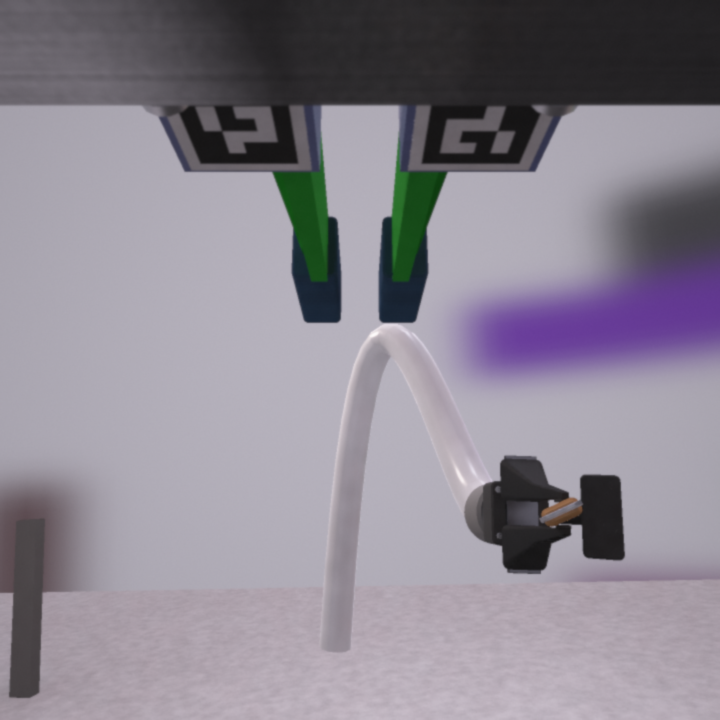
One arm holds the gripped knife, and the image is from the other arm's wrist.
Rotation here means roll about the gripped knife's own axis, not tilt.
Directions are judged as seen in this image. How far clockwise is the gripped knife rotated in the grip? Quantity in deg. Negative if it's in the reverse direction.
-26
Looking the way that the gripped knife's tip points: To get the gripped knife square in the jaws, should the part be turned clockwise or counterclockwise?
counterclockwise
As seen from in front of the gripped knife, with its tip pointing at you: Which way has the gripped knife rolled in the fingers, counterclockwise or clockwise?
counterclockwise
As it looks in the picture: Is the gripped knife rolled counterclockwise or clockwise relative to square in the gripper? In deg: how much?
counterclockwise, 26°
